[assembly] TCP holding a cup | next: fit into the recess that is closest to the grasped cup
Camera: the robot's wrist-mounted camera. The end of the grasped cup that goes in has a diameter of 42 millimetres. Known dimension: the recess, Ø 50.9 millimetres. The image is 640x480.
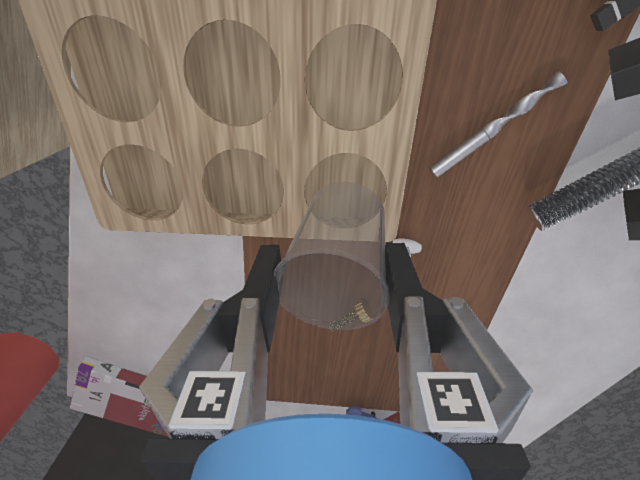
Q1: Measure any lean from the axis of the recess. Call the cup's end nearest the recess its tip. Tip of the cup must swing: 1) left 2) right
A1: 1

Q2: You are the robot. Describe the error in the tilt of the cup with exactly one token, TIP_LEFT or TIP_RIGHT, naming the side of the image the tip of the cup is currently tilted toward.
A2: TIP_RIGHT

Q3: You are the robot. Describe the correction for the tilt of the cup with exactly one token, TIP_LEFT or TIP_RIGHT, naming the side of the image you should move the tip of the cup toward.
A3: TIP_LEFT

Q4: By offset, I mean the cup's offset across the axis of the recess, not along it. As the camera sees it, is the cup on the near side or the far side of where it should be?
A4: the far side

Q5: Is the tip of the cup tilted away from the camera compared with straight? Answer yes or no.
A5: no

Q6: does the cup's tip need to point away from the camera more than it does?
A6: yes

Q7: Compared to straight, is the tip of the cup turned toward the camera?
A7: Yes
